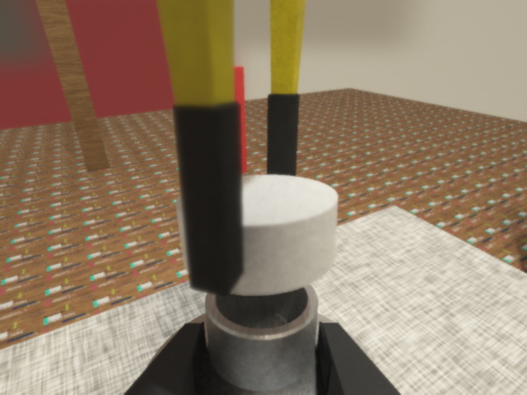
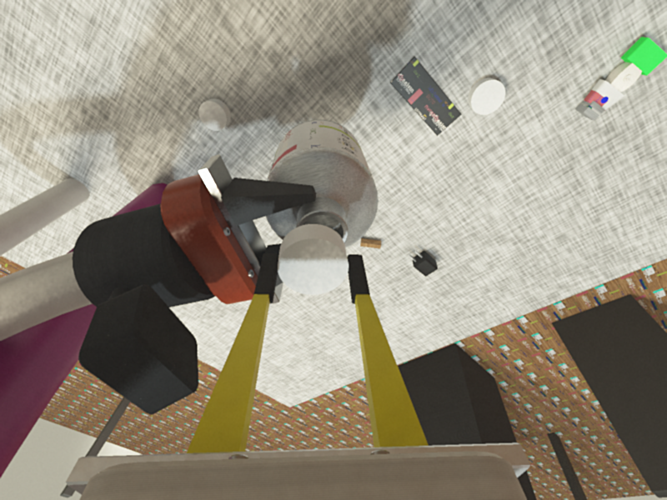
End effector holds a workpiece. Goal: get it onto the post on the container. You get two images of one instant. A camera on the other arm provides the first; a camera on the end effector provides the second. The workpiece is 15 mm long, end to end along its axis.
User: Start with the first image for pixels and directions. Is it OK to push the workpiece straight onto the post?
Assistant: No. Move the workpiece 0.6 mm right and 5.4 mm away from the camera. Then slide it straight on.
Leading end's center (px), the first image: (259, 251)
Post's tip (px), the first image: (261, 295)
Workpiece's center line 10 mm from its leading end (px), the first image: (257, 212)
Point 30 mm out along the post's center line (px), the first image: (261, 194)
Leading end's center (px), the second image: (313, 252)
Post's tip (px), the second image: (322, 234)
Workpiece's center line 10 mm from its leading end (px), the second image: (313, 263)
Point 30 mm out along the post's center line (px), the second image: (323, 265)
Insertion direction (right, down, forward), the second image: [-0.05, -0.59, 0.81]
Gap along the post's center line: 17.1 mm
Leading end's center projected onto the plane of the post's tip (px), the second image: (313, 235)
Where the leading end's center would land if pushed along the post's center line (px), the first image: (259, 307)
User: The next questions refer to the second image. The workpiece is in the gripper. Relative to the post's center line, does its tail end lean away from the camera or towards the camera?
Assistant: Towards
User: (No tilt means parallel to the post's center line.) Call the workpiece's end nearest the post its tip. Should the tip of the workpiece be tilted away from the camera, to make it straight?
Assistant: No
